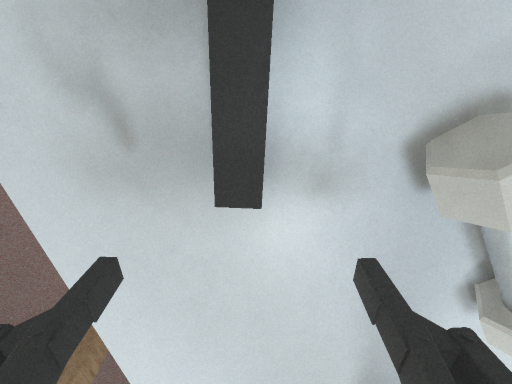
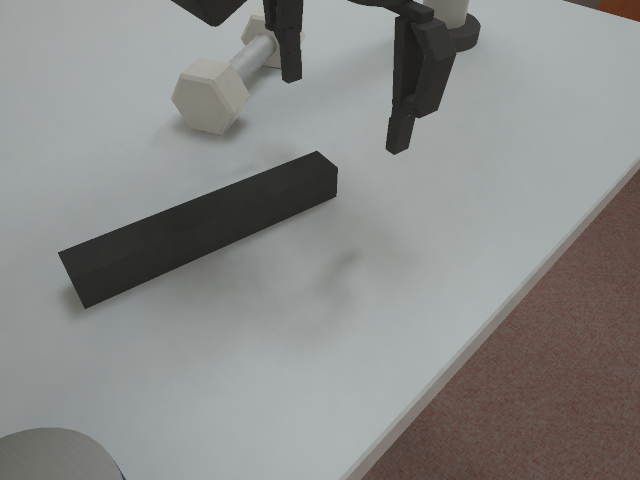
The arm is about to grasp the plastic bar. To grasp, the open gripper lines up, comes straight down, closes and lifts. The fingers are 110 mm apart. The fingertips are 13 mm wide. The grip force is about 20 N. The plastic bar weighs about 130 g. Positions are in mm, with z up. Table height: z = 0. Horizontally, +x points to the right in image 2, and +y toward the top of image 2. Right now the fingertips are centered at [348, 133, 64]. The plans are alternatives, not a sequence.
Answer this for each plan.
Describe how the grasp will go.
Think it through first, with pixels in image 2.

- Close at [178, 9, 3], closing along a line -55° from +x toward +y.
Open fingertips: [48, 243] and [99, 356]
Their height above the table: 3 mm
Way in: clear.
The fingers overlap it by 24 mm from their tips.
Width at the pads: 26 mm
Once gripped, the pads press on it head-on.
Weight: about 130 g
Center of mass: [213, 221], 97 mm horizontally from the middle of where it's gripped
The pads can hold that.
Answer: It's held firmly, and lifts cleanly.

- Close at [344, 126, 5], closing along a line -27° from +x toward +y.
Open fingertips: [272, 162] and [398, 202]
Their height above the table: 5 mm
Way in: clear.
The fingers overlap it by 23 mm from their tips.
They meet a corner or a slope.
That's too steep for friction to hold.
Answer: It slips out as the fingers close.

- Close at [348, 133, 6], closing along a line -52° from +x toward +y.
Open fingertips: [296, 144] and [383, 211]
Their height above the table: 6 mm
Way in: clear.
Between the pads: nothing. They close 4 mm to the side of it.
Answer: The fingers miss it, and close on air.

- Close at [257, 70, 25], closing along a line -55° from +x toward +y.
Open fingertips: [174, 167] and [247, 255]
Their height above the table: 25 mm
Way in: clear.
The fingers overlap it by 3 mm from their tips.
Width at the pads: 26 mm
Once gripped, the pads press on it head-on.
Weight: about 130 g
Center of mass: [213, 221], 2 mm horizontally from the middle of where it's gripped
The pads can hold that.
Answer: It's held firmly, and lifts cleanly.

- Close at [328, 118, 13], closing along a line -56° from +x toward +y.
Open fingertips: [276, 145] and [354, 220]
Their height above the table: 13 mm
Way in: clear.
The fingers overlap it by 15 mm from their tips.
Width at the pads: 26 mm
Once gripped, the pads press on it head-on.
Weight: about 130 g
Center of mass: [213, 221], 85 mm horizontally from the middle of where it's gripped
The pads can hold that.
Answer: It's held firmly, and lifts cleanly.
